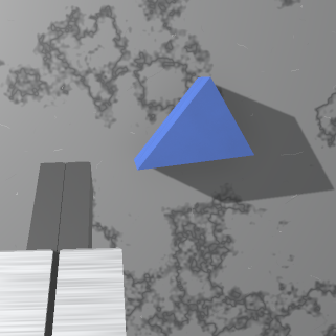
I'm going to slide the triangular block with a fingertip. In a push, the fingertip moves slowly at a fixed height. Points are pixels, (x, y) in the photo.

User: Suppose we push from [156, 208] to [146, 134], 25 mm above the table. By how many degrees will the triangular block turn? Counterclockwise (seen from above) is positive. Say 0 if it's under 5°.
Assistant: -33
